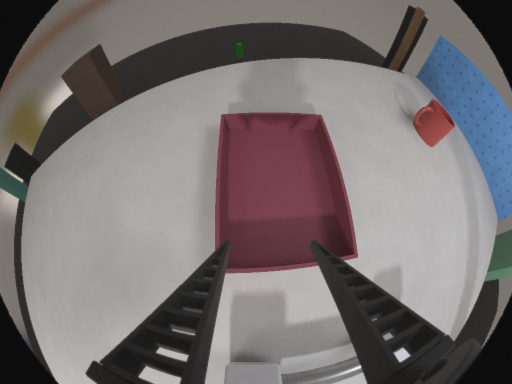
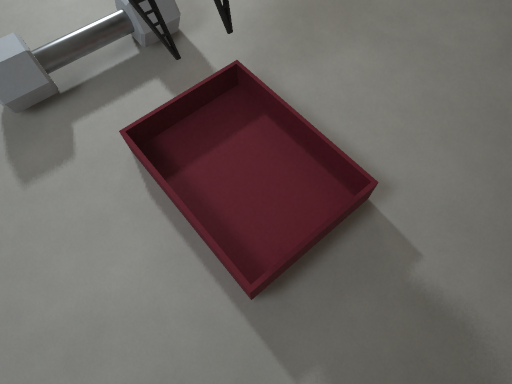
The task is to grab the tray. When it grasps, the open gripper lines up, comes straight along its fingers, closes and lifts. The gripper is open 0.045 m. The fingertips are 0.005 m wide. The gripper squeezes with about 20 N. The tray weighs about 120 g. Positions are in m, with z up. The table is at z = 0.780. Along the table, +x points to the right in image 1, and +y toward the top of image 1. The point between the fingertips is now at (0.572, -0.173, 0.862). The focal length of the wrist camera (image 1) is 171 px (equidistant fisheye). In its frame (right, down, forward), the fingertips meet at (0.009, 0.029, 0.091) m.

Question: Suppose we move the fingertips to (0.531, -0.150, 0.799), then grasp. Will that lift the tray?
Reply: Yes.

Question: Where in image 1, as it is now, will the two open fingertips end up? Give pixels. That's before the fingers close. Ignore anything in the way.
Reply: (198, 224) and (244, 226)

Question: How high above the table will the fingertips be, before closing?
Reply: 0.019 m

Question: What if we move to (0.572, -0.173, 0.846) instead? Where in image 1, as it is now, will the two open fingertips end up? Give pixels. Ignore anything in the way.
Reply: (233, 246) and (302, 246)

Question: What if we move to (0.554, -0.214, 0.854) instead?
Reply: (202, 308) and (278, 312)

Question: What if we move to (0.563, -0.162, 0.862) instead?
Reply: (215, 225) and (294, 226)

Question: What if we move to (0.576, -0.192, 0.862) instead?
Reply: (236, 278) and (317, 276)

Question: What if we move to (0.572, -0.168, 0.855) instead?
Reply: (231, 237) and (305, 238)

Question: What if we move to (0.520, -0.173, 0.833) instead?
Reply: (169, 242) and (225, 247)

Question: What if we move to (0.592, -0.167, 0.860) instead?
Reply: (266, 234) and (338, 232)

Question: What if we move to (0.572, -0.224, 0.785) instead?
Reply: (240, 300) and (286, 299)
